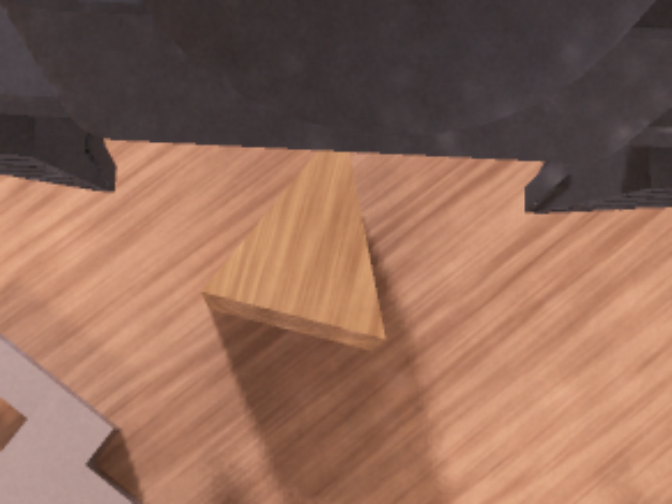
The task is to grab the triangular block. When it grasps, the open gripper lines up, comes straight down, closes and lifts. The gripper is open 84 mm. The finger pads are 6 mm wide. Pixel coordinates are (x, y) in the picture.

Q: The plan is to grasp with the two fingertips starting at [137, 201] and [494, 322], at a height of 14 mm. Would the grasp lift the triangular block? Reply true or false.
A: true
